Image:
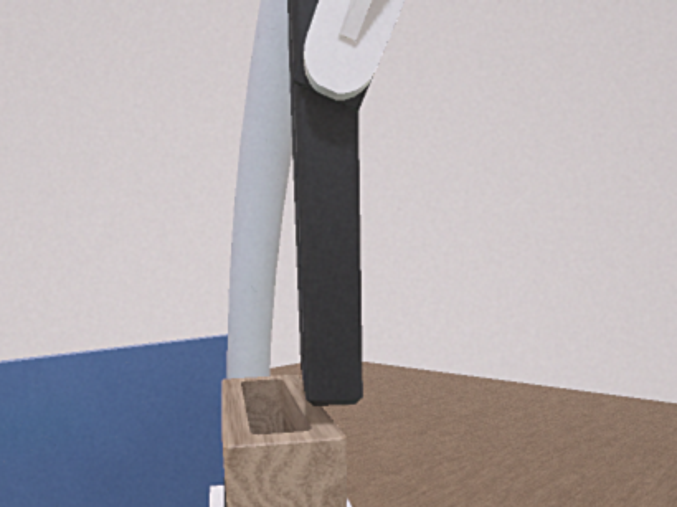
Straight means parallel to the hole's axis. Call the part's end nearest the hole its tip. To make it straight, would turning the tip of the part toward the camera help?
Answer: No
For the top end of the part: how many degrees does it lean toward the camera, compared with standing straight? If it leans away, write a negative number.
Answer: -2.7°
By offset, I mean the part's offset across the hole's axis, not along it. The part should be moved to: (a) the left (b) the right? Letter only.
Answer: a
